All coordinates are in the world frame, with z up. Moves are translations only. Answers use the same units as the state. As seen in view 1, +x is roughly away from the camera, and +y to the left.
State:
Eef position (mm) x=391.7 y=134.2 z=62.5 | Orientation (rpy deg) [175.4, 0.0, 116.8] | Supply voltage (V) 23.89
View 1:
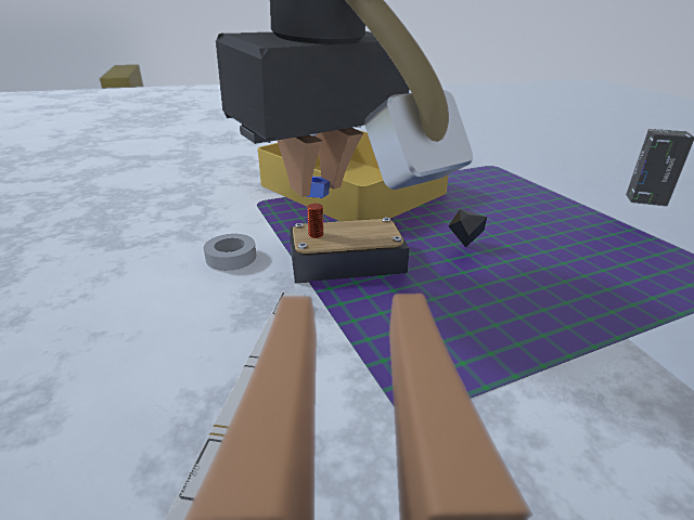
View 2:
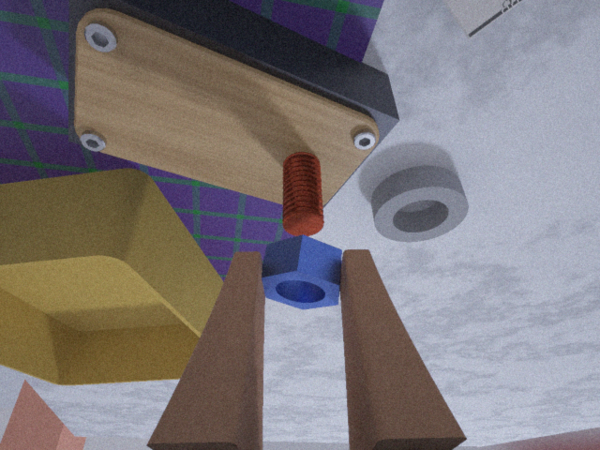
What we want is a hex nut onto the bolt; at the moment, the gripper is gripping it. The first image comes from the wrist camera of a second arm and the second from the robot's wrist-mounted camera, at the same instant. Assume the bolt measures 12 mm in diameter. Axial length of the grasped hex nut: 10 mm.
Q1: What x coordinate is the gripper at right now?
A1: 391.7 mm
